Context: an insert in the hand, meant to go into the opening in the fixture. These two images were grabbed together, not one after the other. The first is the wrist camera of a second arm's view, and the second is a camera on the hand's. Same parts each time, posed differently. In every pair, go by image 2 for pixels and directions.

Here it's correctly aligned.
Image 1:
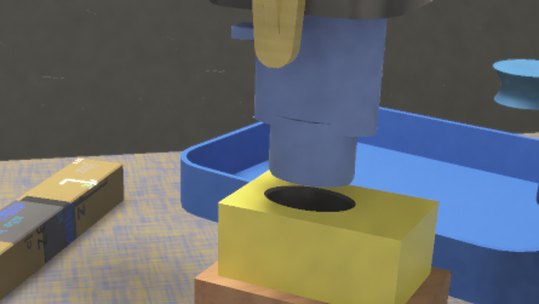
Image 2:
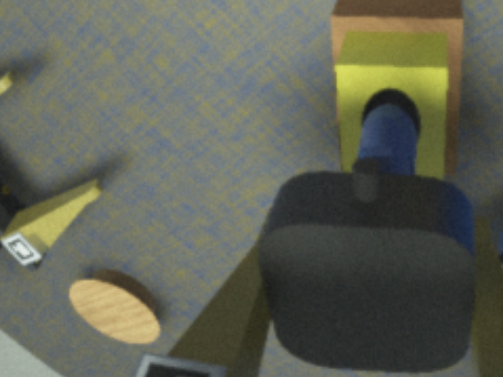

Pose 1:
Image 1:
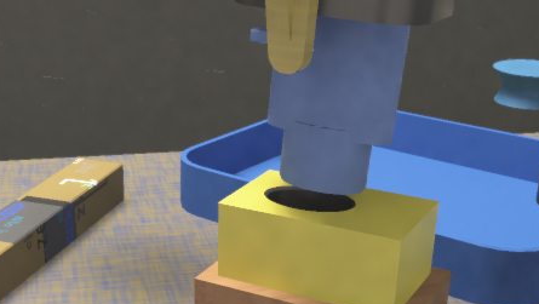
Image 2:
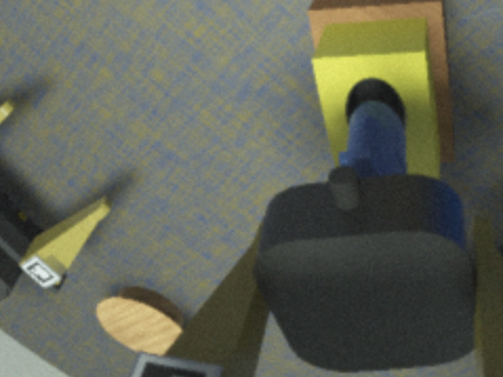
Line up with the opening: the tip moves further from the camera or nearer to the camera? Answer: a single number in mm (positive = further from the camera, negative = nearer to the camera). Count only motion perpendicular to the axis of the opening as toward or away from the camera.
-3.0
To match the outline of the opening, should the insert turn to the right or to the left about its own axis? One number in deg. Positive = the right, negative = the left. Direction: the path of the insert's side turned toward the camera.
3
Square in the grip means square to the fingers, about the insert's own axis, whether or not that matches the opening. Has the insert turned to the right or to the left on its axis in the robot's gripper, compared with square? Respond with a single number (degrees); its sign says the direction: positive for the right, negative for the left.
-9
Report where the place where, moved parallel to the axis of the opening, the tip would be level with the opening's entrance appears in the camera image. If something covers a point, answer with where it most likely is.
(379, 124)
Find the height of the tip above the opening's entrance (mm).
4.8
